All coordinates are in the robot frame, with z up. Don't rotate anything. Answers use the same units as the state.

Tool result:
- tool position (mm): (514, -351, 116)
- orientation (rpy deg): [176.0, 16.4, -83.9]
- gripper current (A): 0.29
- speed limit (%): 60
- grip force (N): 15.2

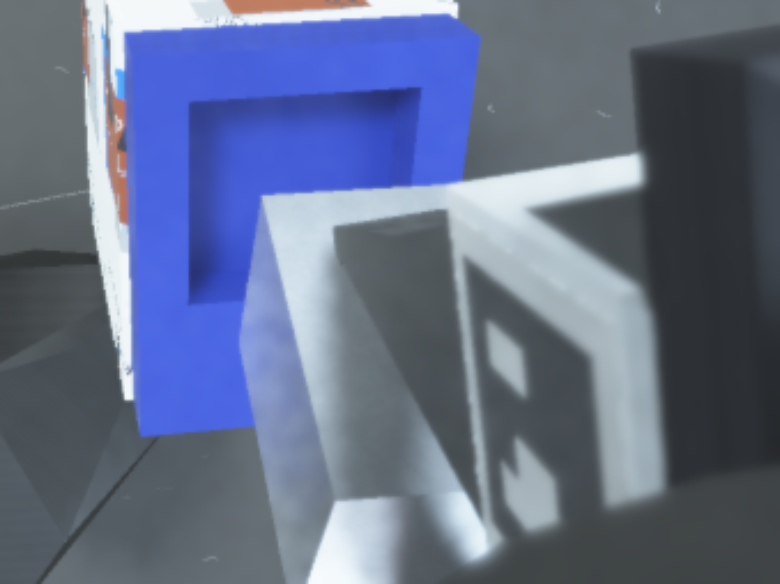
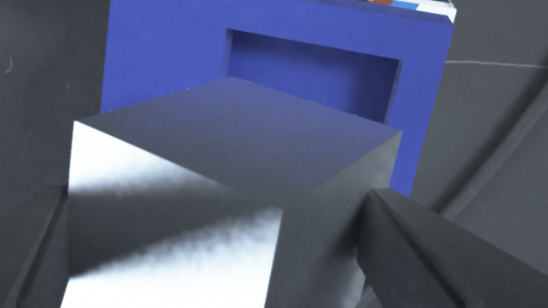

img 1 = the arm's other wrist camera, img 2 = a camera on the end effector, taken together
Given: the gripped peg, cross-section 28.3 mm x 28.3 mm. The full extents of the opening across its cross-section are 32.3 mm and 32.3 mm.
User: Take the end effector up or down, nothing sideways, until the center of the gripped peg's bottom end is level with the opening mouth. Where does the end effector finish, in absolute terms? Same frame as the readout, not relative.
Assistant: (514, -351, 93)

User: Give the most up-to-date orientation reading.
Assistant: [176.0, 16.4, -83.9]

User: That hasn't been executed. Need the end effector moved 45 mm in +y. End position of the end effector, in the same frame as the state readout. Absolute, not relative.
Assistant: (514, -306, 116)
